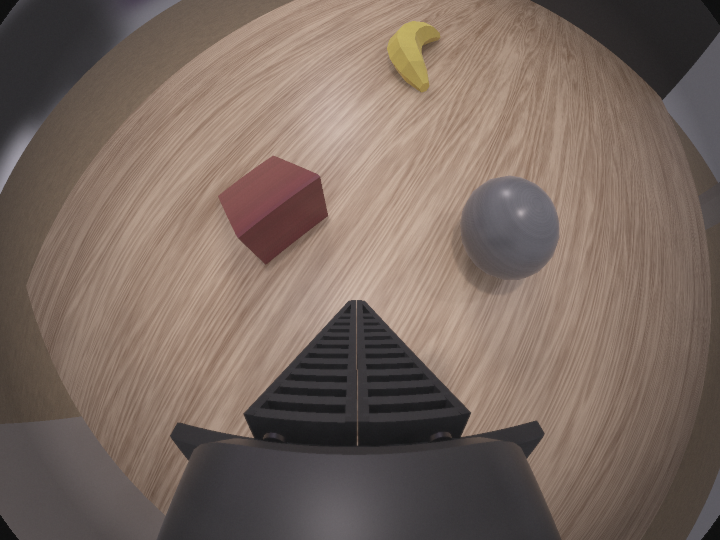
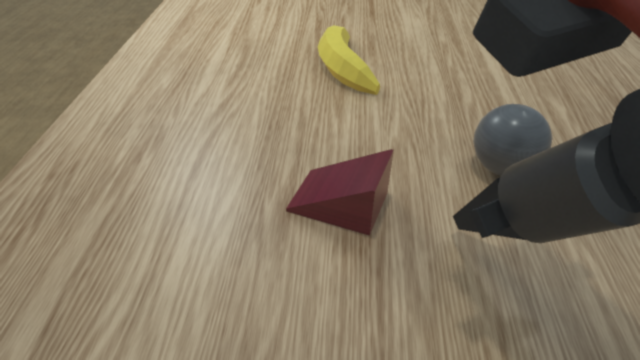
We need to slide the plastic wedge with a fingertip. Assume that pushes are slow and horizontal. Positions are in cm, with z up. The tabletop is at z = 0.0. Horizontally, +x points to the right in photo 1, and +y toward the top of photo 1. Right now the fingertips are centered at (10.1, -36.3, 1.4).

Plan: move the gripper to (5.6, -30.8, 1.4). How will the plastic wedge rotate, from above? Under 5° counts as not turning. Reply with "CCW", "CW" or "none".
none

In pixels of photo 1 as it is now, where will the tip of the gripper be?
(275, 209)

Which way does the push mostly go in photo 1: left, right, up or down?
up

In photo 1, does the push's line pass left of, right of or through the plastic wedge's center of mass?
Through it

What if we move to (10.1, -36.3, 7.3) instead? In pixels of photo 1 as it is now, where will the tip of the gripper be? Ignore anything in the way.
(356, 280)

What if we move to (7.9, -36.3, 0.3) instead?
(313, 311)

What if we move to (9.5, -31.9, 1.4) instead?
(344, 225)

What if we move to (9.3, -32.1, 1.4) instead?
(341, 229)
